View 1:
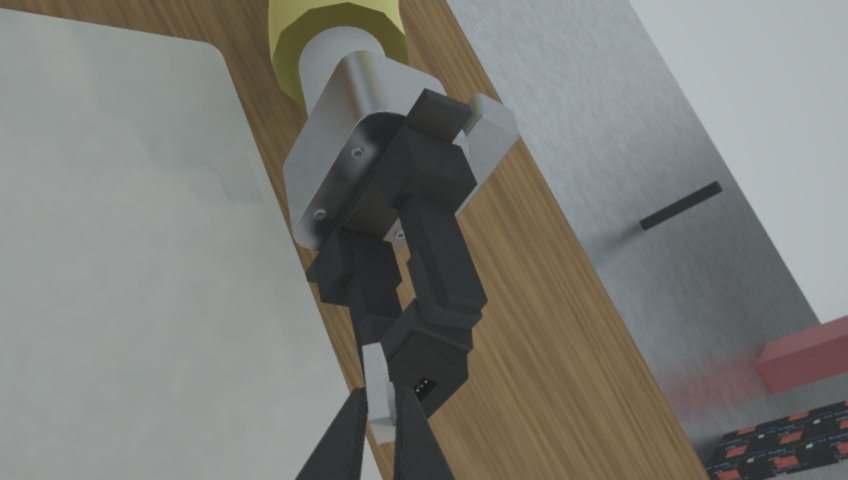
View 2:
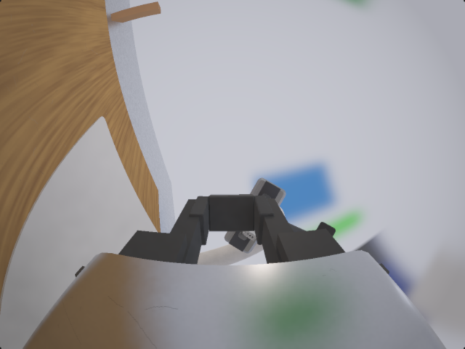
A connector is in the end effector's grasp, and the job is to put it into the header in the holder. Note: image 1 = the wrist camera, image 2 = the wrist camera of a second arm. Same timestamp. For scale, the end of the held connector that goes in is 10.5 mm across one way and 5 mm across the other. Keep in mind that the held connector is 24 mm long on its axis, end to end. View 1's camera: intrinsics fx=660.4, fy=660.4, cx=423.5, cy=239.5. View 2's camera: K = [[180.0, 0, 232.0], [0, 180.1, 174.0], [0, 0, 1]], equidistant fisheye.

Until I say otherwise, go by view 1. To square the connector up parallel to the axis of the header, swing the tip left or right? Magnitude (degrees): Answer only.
Right, 9 degrees

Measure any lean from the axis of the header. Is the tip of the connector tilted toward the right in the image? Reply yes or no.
no

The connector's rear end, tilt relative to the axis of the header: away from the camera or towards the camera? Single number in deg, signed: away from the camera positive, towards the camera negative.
4

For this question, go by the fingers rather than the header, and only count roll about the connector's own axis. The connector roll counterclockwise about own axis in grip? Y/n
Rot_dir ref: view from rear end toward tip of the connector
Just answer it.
Yes

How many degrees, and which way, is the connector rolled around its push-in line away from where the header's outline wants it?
39° counterclockwise.

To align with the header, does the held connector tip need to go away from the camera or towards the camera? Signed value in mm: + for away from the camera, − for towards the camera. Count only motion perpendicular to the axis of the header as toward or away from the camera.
24
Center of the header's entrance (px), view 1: (421, 390)
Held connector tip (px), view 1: (374, 354)
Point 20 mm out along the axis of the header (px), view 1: (421, 446)
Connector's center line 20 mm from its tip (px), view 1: (381, 417)
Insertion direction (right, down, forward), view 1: [0.00, -0.63, 0.78]
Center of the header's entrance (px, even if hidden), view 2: (231, 207)
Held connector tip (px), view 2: (250, 235)
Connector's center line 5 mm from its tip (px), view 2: (249, 232)
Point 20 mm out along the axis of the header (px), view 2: (231, 204)
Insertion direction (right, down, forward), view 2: [0.01, -0.02, -1.00]
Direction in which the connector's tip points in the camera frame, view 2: [0.00, 0.14, -0.99]
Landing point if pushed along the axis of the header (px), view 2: (251, 238)
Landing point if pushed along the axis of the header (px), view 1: (376, 336)
